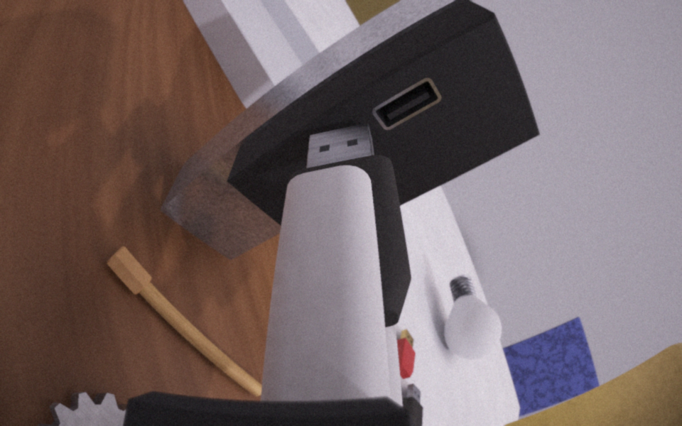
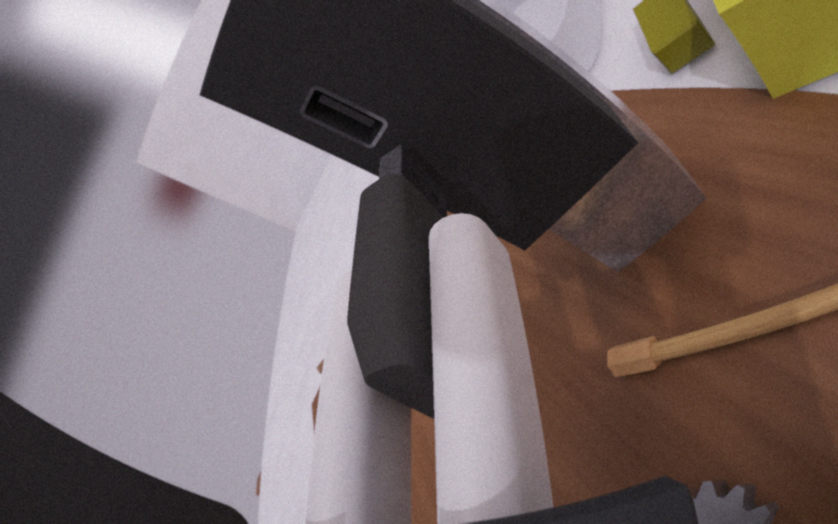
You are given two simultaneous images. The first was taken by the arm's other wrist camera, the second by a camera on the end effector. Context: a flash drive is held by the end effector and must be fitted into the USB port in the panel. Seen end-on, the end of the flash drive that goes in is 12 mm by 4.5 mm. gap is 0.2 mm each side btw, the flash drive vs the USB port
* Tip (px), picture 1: (341, 137)
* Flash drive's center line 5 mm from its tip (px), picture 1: (341, 152)
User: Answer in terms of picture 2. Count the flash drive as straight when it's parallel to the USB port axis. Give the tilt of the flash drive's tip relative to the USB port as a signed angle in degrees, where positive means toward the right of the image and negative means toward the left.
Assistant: -3°
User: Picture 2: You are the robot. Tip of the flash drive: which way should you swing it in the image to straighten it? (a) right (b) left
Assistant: a
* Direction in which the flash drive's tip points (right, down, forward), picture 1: [-0.01, -0.74, 0.67]
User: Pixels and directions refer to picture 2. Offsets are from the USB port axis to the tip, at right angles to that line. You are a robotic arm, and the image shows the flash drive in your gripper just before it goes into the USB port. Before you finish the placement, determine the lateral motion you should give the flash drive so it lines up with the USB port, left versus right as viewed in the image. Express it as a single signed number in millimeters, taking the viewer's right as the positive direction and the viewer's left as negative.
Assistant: -13 mm
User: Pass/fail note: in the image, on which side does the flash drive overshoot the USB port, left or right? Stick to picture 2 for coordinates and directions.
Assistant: Right
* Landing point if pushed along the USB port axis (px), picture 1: (340, 131)
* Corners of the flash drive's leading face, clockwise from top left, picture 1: (309, 134), (368, 122), (372, 140), (315, 151)
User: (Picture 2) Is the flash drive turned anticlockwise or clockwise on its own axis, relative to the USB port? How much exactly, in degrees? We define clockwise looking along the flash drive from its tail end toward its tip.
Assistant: 22° clockwise
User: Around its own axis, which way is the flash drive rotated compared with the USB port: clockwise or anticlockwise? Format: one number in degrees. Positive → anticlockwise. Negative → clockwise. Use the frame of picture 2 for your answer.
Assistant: -22
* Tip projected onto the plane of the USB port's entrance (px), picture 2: (413, 167)
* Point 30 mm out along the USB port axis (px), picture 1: (445, 210)
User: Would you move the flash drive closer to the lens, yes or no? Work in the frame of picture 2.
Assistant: Yes
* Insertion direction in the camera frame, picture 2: [0.01, -0.72, 0.69]
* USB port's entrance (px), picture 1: (407, 104)
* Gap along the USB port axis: 2 mm
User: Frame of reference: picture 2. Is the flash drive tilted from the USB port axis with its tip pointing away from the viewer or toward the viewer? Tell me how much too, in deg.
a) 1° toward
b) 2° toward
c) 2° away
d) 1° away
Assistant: c
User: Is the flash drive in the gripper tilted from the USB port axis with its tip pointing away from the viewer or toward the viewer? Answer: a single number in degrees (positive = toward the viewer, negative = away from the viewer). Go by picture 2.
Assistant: -2
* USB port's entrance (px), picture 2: (343, 117)
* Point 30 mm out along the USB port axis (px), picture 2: (297, 250)
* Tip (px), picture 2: (413, 175)
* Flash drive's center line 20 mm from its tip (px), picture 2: (417, 261)
